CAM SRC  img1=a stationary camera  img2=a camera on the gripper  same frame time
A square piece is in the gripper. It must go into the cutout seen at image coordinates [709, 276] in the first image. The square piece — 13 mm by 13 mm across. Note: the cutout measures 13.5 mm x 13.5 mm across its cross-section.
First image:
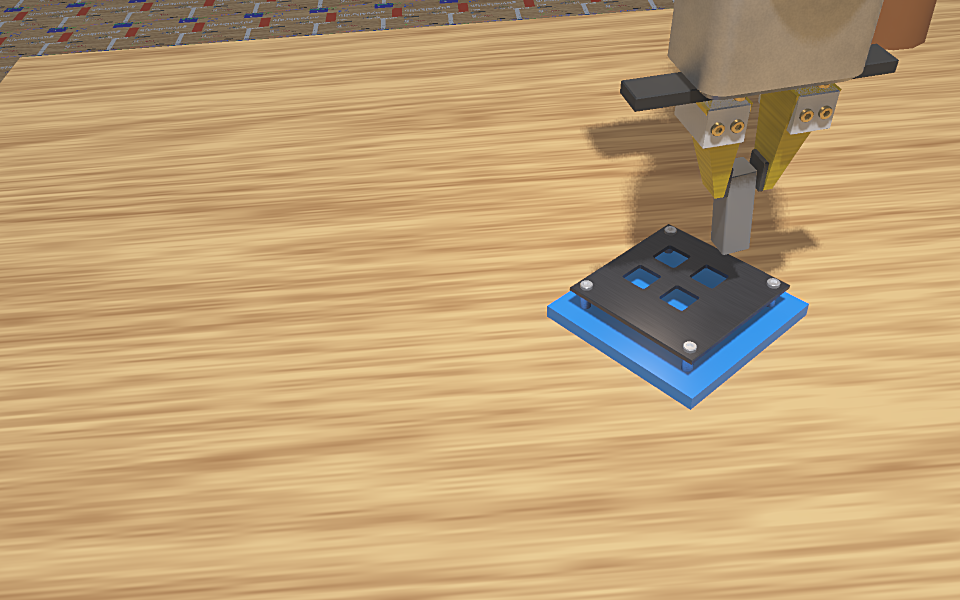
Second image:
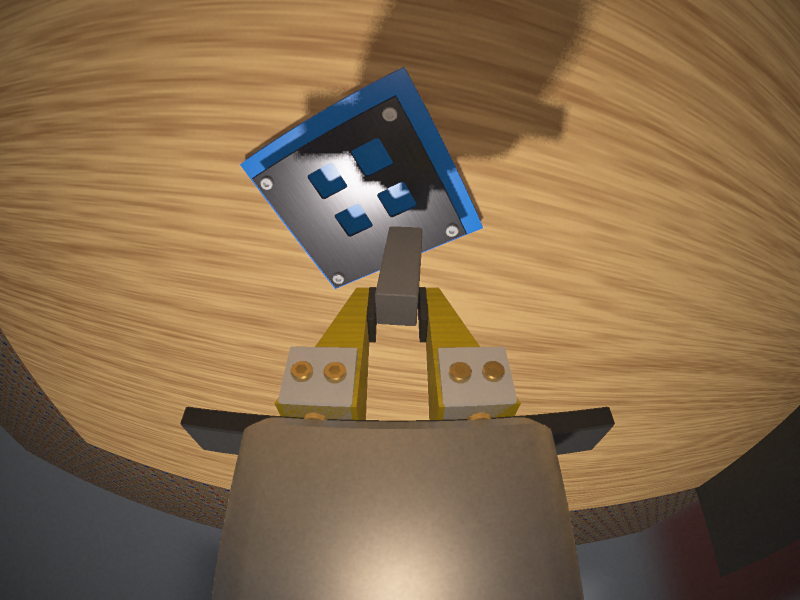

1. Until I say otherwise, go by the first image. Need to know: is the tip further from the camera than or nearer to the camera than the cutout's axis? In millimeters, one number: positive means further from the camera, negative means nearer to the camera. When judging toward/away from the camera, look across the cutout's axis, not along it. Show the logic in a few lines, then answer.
The first image: tip at [729, 244], cutout at [709, 276]
The second image: tip at [405, 240], cutout at [396, 200]
Let g be the gap along the axis, d the offset away from the first image's camera, and s the offset to the right in the first image
s ≈ 6.8 mm
In the first image it looks 15.5 mm out along the axis: 0.79 g + 0.61 d - 0.01 s = 15.5
In the second image it looks 15.8 mm out along the axis: 0.44 g - 0.79 d + 0.43 s = 15.8
Solving: g = 22.6 mm, d = -3.7 mm
Final answer: -3.7
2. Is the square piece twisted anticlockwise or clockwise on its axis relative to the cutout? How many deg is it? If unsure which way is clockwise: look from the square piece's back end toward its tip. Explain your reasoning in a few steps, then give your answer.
Across its tip, its midline runs from [716, 247] to [743, 240]
Matched to the cutout, that would run from [720, 251] to [738, 237]
So it's rolled about 28° clockwise
Final answer: 28° clockwise
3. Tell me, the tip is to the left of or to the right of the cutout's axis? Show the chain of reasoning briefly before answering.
Tip at [729, 244], cutout at [709, 276]
Gap along the axis ≈ 22.6 mm
Pushed straight in, it lands at [723, 283]
Its miss has a component of 15.0 px to the right
Scale that way ≈ 2.21 px/mm
Offset = 15.0 / 2.21 = 6.8 mm
Final answer: Right
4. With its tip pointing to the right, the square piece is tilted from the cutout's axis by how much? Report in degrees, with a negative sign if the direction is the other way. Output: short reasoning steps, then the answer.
Tip at [729, 244]
30 mm back along its center line: [734, 188]
If it were straight, that would be at [739, 187]
The difference has a component of 4.4 px to the left
At about 2.43 px/mm, that's 4.4 / 2.43 = 1.8 mm
Its back end leans asin(1.8 / 30) = 3° that way, so its tip points to the right
Final answer: 3
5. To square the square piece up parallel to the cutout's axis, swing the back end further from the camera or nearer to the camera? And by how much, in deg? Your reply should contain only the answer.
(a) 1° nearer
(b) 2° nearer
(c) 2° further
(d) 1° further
c
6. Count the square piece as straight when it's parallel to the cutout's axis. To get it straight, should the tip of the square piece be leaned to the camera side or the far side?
Lean it 2° to the camera side.
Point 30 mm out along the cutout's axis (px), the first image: [717, 223]
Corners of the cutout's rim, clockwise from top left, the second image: [375, 194], [403, 181], [417, 206], [390, 218]
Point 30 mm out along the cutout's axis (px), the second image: [395, 235]
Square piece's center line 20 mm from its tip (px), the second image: [401, 270]
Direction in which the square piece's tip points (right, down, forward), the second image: [0.09, -0.63, 0.77]
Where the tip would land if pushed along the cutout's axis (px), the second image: [405, 213]
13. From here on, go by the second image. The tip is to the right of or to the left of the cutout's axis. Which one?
Right
